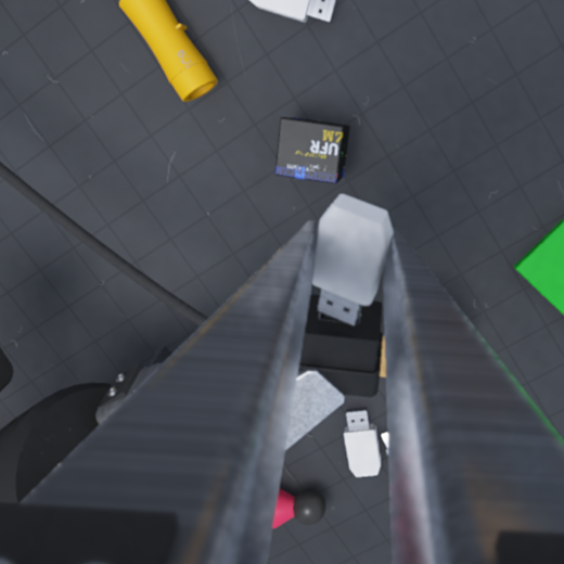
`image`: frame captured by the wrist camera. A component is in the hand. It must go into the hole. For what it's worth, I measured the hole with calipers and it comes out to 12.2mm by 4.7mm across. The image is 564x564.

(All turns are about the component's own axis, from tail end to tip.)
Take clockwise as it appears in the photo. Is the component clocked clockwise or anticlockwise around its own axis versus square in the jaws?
Clockwise
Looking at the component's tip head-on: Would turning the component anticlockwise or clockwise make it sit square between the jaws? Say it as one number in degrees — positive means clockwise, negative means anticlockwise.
19
